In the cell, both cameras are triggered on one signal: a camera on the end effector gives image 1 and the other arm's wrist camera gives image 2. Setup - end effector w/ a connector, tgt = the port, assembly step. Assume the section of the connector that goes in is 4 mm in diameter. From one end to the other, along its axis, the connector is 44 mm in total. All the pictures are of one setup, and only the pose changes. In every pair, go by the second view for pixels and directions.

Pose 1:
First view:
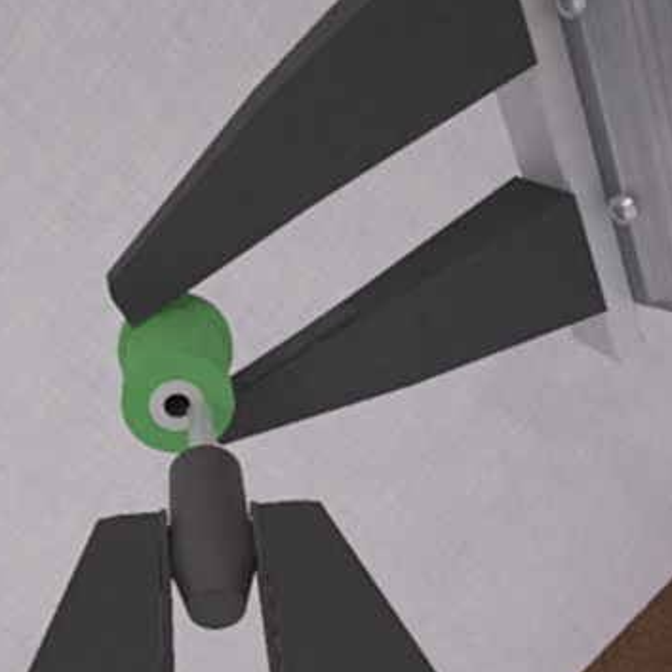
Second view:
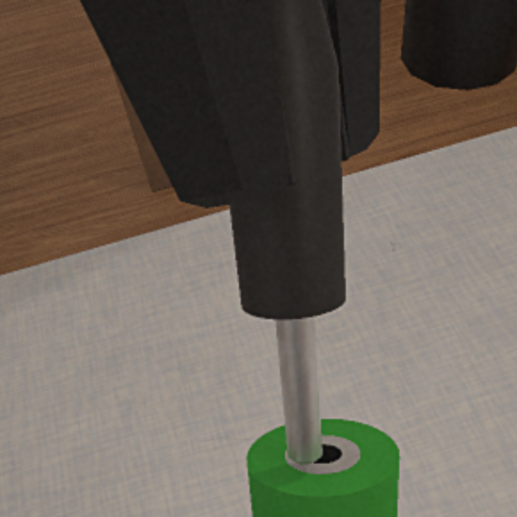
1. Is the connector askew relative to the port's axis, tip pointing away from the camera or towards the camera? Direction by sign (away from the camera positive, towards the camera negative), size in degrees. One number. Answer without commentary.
-1
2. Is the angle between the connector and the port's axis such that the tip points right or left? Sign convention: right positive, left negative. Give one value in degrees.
1
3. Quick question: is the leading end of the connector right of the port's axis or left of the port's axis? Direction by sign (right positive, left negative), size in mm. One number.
-2.1
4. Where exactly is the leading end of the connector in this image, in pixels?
(305, 458)
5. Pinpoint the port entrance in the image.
(322, 454)
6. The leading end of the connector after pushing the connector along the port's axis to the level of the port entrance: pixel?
(305, 467)

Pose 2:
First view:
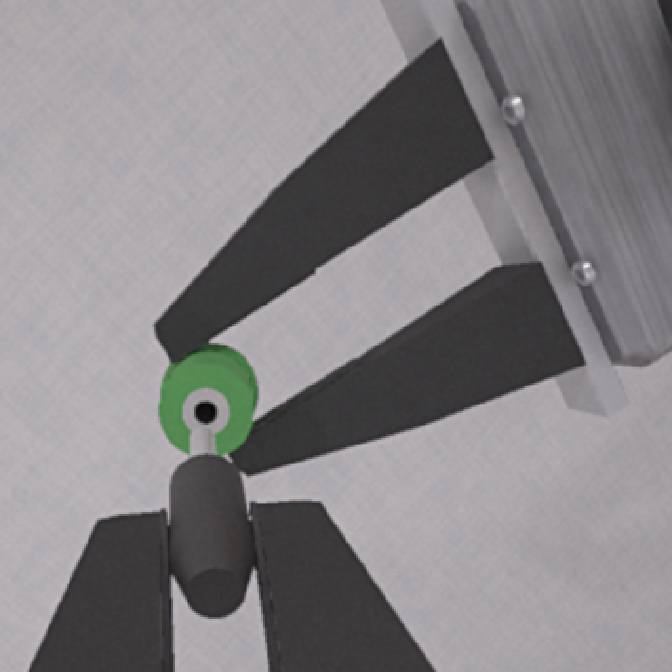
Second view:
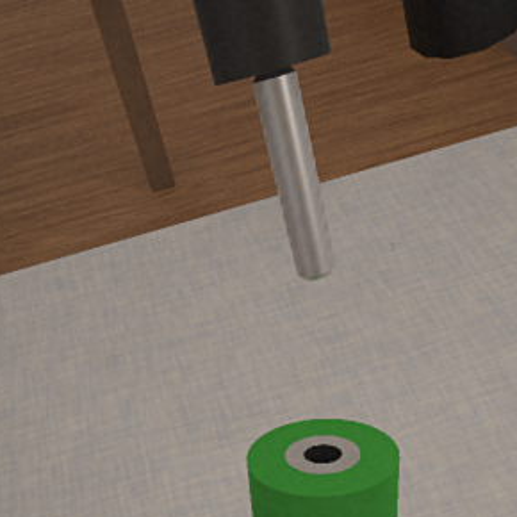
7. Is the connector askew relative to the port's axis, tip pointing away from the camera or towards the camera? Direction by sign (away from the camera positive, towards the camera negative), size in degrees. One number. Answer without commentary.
-1
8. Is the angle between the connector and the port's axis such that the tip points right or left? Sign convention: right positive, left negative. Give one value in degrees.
11
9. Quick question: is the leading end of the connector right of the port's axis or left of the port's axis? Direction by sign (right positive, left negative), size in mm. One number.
0.0
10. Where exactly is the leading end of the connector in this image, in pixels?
(317, 275)
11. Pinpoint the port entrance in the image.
(322, 454)
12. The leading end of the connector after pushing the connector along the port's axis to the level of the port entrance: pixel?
(322, 455)

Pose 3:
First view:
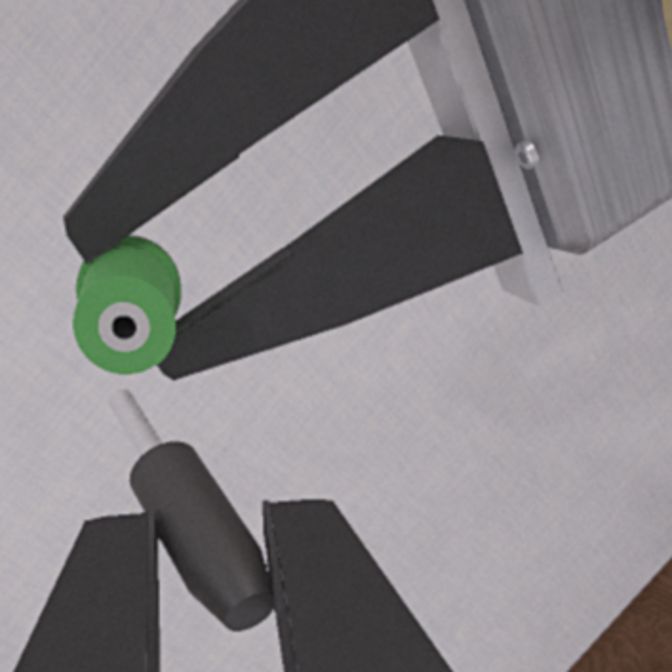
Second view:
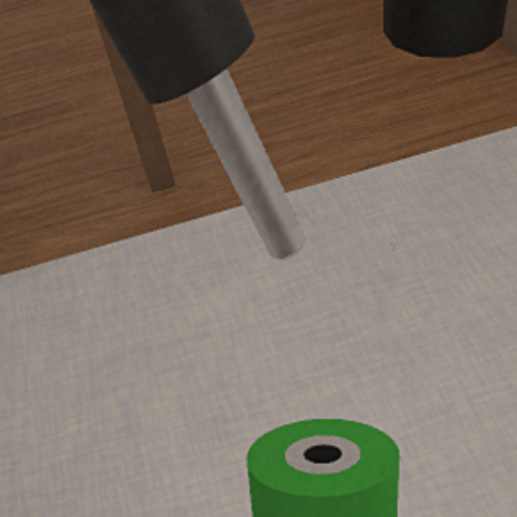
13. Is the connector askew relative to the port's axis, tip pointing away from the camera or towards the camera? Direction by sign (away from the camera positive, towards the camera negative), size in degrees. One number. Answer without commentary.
14
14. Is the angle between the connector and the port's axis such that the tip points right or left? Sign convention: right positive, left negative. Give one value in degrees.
22
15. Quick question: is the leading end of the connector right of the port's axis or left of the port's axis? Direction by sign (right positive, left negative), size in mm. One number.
-2.7
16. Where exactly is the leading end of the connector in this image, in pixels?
(290, 251)
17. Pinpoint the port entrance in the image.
(322, 454)
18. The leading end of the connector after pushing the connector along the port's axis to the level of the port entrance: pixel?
(300, 449)
